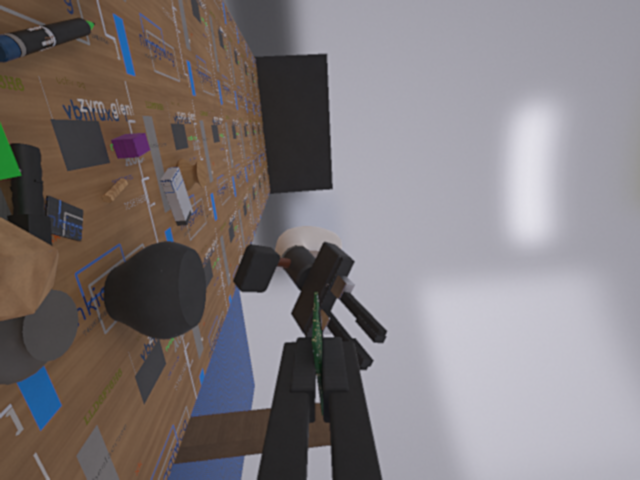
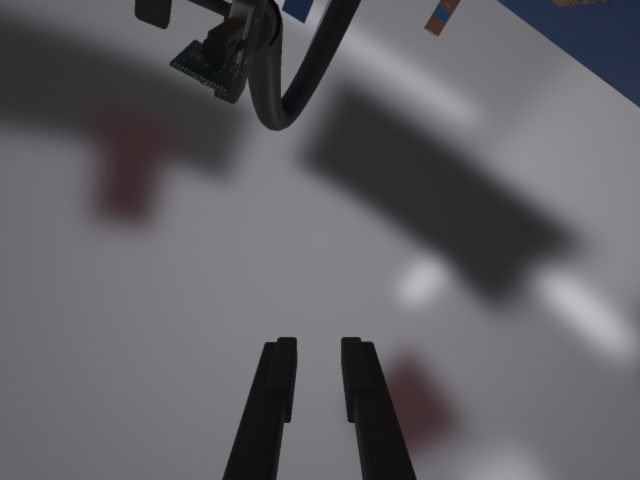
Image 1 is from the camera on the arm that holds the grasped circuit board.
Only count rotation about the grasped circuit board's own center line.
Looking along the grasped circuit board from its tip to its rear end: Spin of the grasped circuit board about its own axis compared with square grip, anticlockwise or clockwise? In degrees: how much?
7 degrees clockwise
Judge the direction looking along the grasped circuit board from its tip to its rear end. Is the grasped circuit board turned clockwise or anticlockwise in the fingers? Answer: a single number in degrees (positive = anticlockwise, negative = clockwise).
-7
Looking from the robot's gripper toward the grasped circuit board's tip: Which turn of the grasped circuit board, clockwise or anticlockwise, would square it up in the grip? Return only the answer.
clockwise
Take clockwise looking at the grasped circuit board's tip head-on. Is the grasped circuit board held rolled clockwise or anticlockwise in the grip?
clockwise
